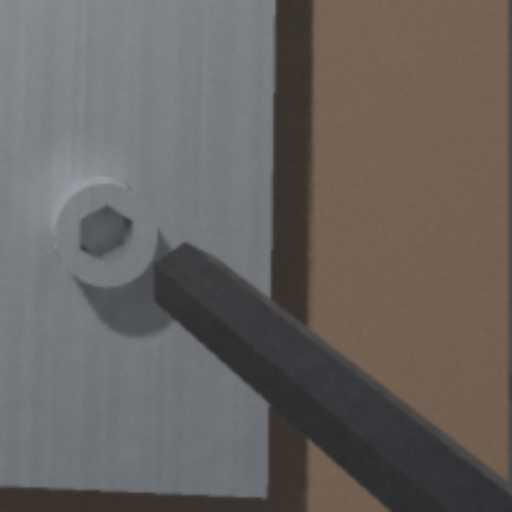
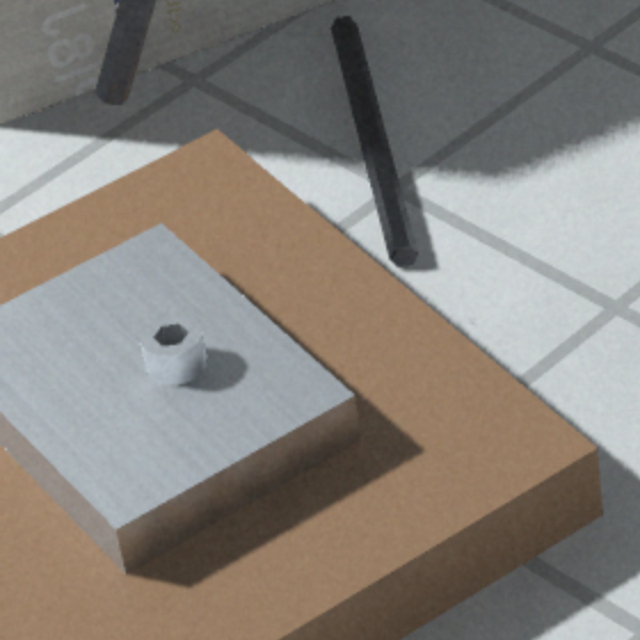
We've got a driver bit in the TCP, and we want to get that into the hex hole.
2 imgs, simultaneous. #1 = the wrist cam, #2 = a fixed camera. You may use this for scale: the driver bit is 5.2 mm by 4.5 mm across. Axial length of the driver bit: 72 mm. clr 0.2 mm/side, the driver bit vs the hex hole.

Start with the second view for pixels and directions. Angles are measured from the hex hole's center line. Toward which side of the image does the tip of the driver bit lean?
Left
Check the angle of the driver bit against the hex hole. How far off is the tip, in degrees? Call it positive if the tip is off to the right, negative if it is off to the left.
-21°
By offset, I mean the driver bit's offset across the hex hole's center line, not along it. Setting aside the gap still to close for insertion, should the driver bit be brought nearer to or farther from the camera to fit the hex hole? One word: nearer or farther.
nearer
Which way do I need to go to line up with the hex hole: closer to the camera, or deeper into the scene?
Closer to the camera.
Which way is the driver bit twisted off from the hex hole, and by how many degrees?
Counterclockwise, 4°
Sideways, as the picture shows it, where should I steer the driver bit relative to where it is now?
Further right
